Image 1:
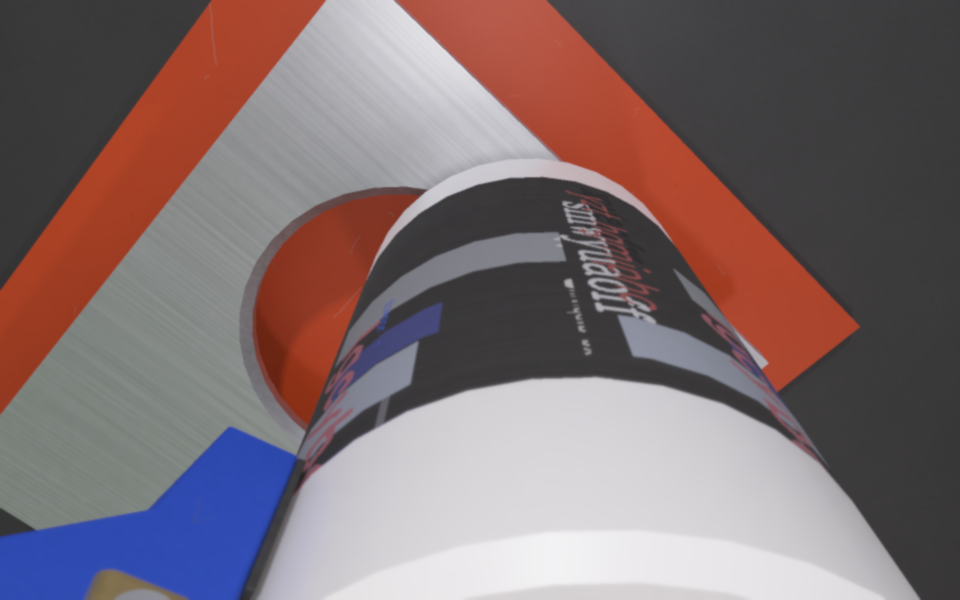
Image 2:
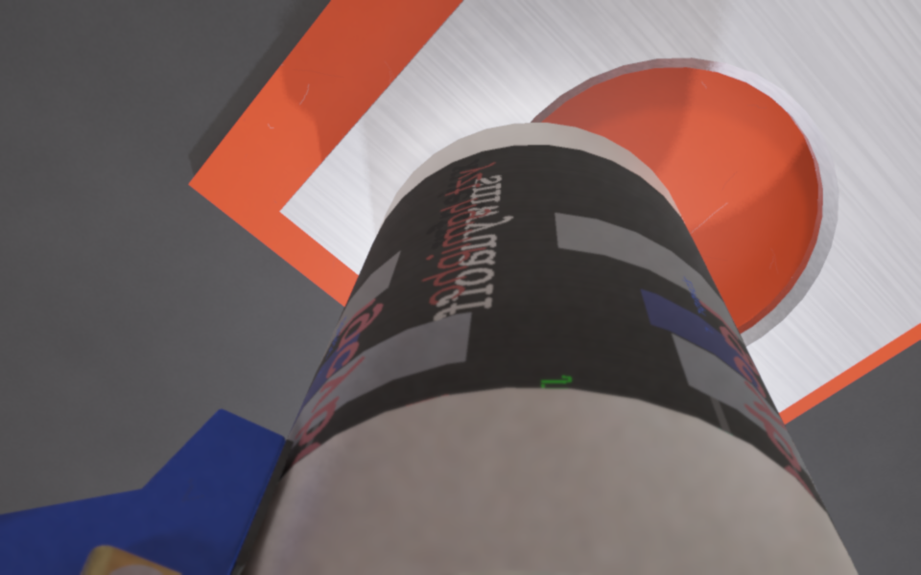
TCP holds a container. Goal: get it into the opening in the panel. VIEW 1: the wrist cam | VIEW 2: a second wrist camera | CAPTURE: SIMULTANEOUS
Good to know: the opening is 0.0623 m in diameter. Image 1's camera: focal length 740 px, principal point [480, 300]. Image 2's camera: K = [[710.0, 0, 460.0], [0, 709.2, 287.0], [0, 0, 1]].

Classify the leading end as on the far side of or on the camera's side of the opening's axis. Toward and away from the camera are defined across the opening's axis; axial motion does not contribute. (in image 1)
camera's side
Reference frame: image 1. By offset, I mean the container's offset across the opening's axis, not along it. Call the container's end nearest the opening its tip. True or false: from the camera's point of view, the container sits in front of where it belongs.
True
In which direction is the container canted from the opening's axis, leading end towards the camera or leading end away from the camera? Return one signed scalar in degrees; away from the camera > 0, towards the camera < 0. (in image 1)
0
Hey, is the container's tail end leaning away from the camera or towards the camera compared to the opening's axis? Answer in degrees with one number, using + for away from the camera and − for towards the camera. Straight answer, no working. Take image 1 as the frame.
0
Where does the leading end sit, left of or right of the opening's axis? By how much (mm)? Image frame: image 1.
23.1 mm right
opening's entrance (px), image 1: [404, 347]
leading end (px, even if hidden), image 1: [524, 311]
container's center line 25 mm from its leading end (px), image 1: [531, 374]
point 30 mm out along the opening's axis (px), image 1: [384, 430]
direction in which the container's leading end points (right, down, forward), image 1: [0.01, -0.40, 0.92]
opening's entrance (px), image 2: [655, 234]
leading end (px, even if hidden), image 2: [529, 270]
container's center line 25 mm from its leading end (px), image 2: [530, 338]
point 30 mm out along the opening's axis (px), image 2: [688, 316]
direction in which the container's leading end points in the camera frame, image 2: [0.08, -0.48, 0.87]
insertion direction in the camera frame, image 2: [0.07, -0.49, 0.87]
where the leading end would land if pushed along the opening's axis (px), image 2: [529, 269]
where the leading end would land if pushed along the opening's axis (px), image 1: [524, 310]
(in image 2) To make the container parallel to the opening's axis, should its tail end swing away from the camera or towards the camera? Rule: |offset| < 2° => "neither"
neither
